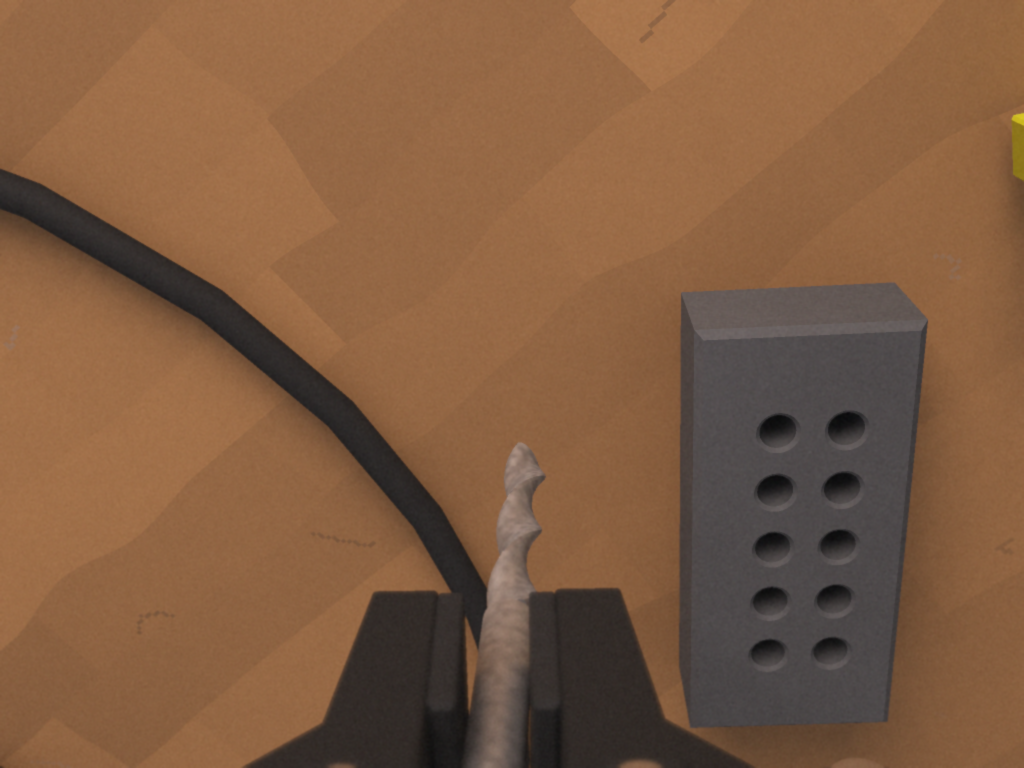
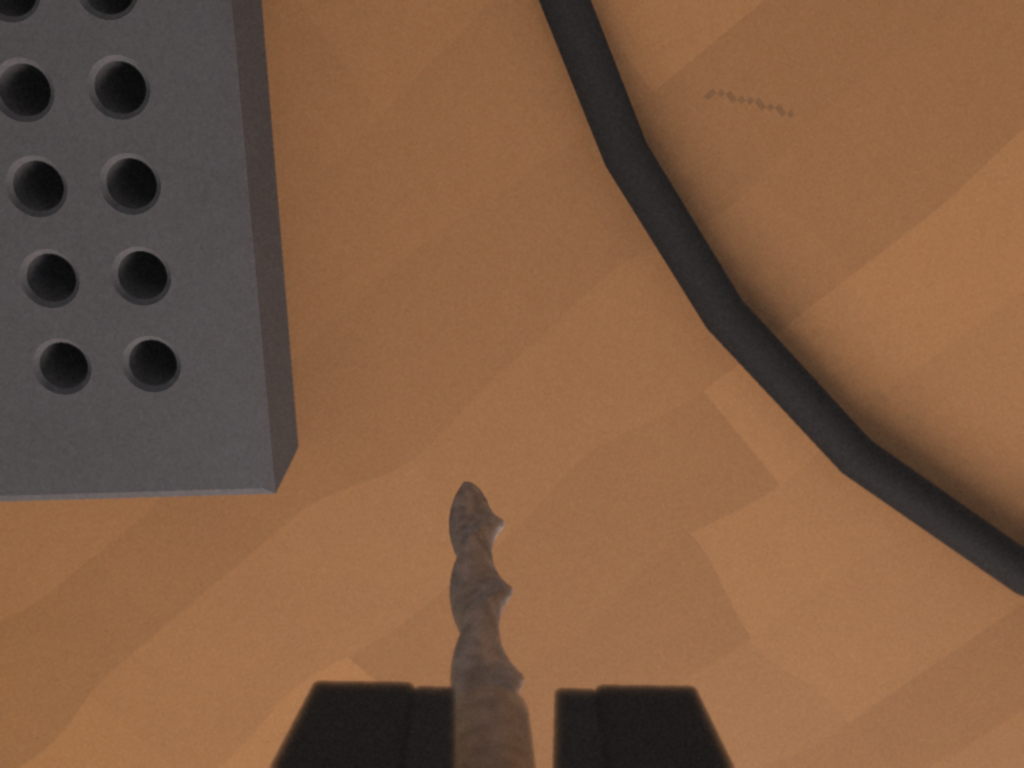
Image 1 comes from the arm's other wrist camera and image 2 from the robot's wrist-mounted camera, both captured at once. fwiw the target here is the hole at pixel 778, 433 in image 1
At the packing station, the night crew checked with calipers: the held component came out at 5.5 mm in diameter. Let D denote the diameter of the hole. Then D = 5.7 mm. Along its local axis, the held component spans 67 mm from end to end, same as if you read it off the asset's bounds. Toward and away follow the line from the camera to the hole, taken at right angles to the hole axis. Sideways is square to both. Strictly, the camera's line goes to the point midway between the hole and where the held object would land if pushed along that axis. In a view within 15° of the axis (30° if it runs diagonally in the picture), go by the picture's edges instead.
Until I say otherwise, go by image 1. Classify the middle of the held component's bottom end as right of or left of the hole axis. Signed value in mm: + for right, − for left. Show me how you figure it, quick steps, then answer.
Leading end at [526, 459], hole at [778, 433]
Gap along the axis ≈ 23.4 mm
Pushed straight in, it lands at [528, 388]
Its miss has a component of 234.5 px left
Scale that way ≈ 6.5 px/mm
Offset = 234.5 / 6.5 = 36.1 mm
Answer: -36.1
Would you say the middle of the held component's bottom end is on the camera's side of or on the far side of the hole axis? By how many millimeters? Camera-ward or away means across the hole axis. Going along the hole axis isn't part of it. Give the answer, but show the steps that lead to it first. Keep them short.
Image 1: leading end at [526, 459], hole at [778, 433]
Image 2: leading end at [475, 504], hole at [151, 364]
Let g be the gap along the axis, d the offset away from image 1's camera, and s the offset to the right in image 1
s ≈ -36.1 mm
In image 1 it looks -9.6 mm out along the axis: 0.48 g + 0.86 d + 0.18 s = -9.6
In image 2 it looks -13.1 mm out along the axis: 0.38 g - 0.44 d + 0.81 s = -13.1
Solving: g = 23.3 mm, d = -16.6 mm
Answer: Camera's side, 16.6 mm
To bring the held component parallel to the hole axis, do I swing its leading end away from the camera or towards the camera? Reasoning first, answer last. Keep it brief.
If it were straight, the held component would be seen about 28° from end-on
It's seen about 27° from end-on
Its back end leans 28 - 27 = 1° towards the camera, so its leading end points away from the camera
Answer: Towards
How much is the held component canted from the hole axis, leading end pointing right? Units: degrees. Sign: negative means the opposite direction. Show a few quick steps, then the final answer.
Leading end at [526, 459]
50 mm back along its center line: [501, 699]
If it were straight, that would be at [522, 708]
The difference has a component of 18.2 px left
At about 10.51 px/mm, that's 18.2 / 10.51 = 1.7 mm
Its back end leans asin(1.7 / 50) = 2° that way, so its leading end points right
Answer: +2
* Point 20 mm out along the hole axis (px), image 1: [806, 497]
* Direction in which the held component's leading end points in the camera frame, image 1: [0.06, -0.39, 0.92]
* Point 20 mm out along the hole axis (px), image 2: [94, 415]
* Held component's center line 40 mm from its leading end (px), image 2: [491, 740]
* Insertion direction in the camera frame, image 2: [-0.02, -0.28, 0.96]
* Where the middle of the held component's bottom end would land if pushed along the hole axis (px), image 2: [478, 430]
